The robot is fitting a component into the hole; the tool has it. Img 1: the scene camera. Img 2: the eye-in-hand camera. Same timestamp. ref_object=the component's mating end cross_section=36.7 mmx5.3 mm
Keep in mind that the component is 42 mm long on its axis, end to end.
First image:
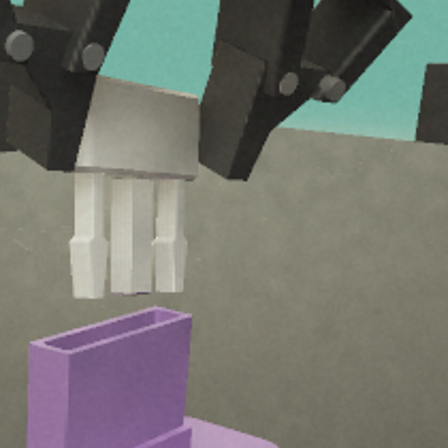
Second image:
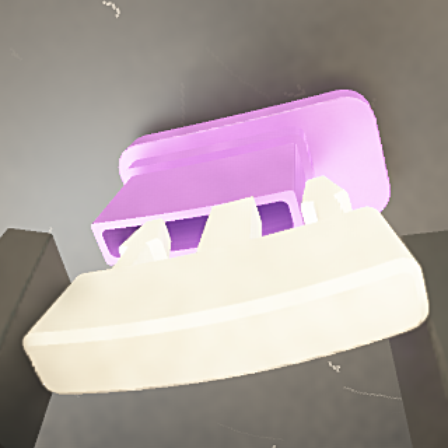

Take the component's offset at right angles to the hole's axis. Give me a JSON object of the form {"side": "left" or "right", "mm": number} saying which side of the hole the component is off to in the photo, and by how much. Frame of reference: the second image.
{"side": "right", "mm": 6.4}
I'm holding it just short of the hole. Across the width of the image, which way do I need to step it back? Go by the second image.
To the left.
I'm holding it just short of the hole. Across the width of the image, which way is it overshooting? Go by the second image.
To the right.
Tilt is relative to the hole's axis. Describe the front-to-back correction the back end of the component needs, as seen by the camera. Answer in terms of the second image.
Leaning away from the camera
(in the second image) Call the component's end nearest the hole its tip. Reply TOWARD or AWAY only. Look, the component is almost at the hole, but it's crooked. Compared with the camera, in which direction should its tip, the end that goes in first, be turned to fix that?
TOWARD
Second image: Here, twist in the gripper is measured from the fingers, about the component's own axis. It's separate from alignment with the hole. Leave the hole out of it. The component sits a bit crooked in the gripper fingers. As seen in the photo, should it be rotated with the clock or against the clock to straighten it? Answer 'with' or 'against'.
with
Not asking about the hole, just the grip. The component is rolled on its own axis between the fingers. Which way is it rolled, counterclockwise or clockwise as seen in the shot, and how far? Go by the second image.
Counterclockwise, 15°
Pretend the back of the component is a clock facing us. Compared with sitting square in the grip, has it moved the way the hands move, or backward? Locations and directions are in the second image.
It has moved backward, 15°.
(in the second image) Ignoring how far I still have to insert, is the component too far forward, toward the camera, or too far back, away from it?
It's too far forward.
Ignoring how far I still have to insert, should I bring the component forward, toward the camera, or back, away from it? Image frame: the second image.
I should bring it back.
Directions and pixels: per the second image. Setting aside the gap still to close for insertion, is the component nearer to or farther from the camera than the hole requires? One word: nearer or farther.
nearer
